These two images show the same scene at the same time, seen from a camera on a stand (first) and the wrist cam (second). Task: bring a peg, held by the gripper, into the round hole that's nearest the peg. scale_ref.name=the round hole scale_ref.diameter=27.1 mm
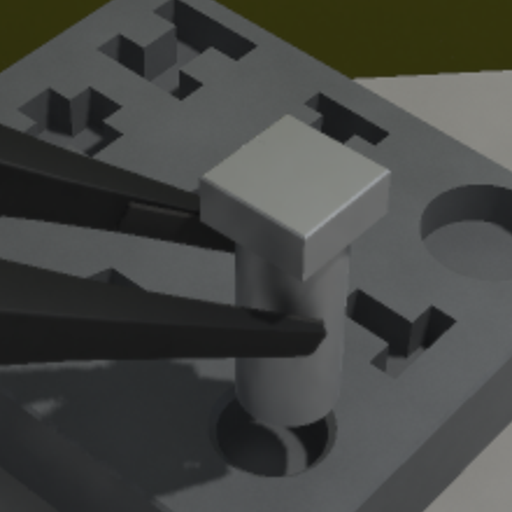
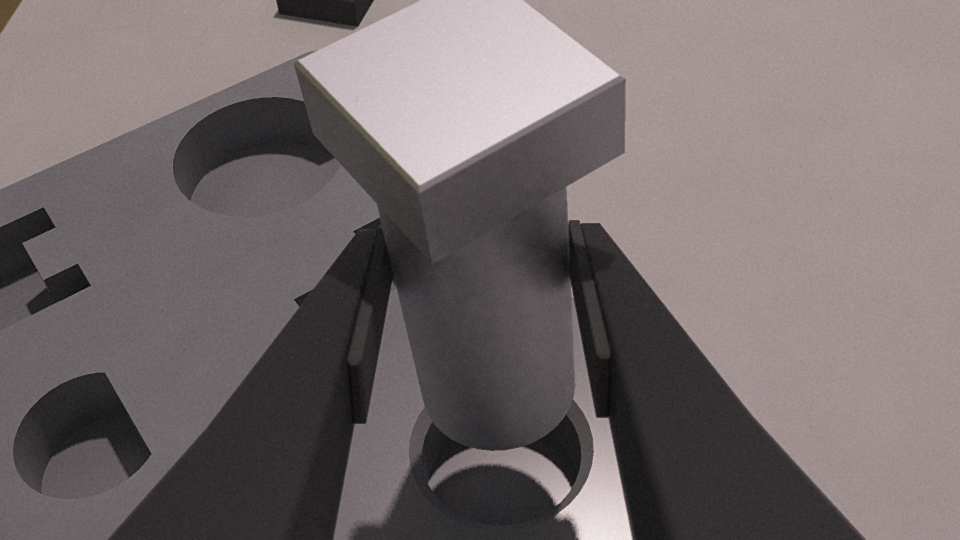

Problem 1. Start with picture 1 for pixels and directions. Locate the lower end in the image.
[287, 386]
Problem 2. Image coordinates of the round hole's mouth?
[272, 426]
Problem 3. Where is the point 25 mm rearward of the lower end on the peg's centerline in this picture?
[290, 311]
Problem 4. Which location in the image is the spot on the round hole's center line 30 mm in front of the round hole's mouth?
[276, 343]
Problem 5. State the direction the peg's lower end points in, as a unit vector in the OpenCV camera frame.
[-0.04, 0.67, 0.74]
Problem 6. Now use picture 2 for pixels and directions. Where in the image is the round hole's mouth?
[501, 446]
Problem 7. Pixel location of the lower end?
[498, 383]
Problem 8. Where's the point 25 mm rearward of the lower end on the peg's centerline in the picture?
[484, 285]
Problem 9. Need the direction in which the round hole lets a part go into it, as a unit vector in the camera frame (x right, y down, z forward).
[0.04, 0.64, 0.76]
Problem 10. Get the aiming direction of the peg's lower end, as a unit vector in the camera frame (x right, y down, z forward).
[0.09, 0.64, 0.76]
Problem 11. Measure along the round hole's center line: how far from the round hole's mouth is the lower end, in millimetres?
14 mm
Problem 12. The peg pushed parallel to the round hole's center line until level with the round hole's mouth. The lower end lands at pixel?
[500, 430]
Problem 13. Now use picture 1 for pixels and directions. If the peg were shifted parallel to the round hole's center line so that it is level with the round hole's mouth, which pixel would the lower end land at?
[285, 423]
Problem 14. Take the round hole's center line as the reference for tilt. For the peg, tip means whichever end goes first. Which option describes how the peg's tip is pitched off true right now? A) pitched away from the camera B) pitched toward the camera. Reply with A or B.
B
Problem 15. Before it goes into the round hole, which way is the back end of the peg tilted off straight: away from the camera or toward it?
The back end is tilted 3° away from the camera.
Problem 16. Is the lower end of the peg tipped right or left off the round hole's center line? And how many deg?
1° right
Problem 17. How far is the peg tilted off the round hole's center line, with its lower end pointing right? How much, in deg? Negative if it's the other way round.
1
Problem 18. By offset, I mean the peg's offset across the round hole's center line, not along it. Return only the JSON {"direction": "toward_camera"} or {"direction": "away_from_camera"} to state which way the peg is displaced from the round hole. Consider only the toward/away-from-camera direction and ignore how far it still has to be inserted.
{"direction": "away_from_camera"}
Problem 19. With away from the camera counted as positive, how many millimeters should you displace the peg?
-1 mm
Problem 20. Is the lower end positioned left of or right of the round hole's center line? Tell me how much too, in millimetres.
3 mm right
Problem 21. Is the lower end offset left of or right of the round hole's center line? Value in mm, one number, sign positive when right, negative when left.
3
